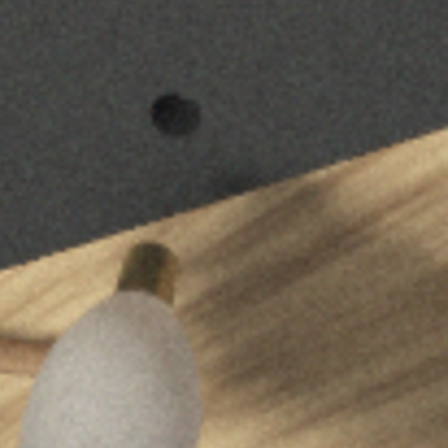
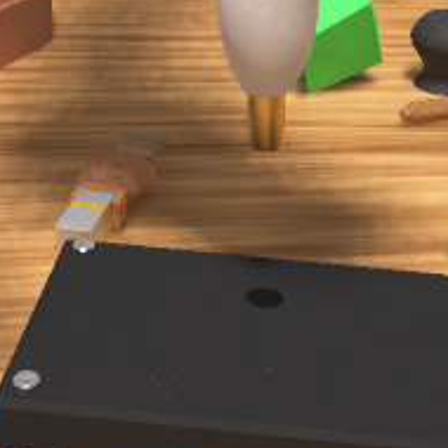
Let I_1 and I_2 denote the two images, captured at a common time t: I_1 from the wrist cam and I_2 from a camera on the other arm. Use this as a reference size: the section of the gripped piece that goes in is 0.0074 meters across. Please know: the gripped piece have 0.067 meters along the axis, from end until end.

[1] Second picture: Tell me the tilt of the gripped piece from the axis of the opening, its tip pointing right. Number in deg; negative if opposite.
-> 3
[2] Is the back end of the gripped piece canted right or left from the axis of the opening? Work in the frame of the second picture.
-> Left
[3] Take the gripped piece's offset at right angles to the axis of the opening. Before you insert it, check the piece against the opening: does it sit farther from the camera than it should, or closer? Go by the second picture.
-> Farther
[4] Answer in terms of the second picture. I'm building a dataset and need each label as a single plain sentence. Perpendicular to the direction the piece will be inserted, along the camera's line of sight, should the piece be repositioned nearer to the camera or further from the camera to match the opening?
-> It should be repositioned nearer to the camera.
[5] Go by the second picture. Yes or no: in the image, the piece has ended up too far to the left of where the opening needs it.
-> Yes
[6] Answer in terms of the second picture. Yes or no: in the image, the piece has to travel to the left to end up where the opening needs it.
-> No
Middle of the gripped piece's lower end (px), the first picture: [152, 263]
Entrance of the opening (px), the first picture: [175, 116]
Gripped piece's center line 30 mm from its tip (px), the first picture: [108, 435]
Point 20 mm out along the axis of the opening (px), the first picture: [149, 190]
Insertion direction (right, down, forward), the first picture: [0.28, -0.50, 0.82]
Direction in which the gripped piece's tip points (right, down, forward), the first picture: [0.24, -0.48, 0.84]
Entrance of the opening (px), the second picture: [265, 297]
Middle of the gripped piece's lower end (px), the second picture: [265, 143]
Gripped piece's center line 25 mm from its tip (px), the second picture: [267, 20]
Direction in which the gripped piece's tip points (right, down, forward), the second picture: [0.00, 0.86, 0.52]
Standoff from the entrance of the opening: 35 mm
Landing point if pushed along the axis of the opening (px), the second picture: [253, 290]
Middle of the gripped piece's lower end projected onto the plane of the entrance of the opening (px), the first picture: [196, 122]
